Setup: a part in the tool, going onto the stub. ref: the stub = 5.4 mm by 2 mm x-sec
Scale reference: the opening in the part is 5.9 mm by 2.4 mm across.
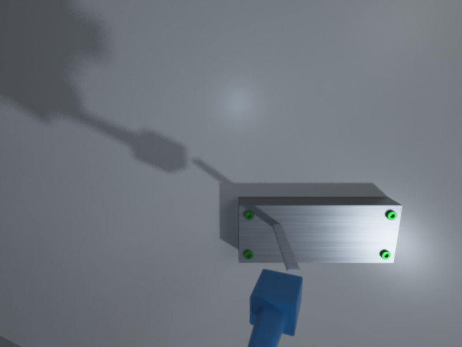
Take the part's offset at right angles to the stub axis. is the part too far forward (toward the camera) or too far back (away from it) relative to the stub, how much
too far back, 1 mm
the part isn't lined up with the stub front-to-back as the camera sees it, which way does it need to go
forward, toward the camera
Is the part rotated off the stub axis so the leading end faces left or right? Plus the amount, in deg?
right, 20°
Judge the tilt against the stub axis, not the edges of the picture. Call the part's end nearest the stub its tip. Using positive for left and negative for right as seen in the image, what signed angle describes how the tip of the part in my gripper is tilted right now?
-20°
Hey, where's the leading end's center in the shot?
[281, 285]
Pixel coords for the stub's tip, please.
[293, 271]
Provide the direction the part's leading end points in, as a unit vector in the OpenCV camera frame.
[0.35, -0.26, 0.90]
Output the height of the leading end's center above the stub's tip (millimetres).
5 mm
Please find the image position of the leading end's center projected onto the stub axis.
[296, 279]
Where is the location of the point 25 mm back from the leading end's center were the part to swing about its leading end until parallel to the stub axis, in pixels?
[295, 337]
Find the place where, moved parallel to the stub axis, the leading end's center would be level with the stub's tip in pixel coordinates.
[279, 277]
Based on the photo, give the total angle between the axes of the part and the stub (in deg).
21°
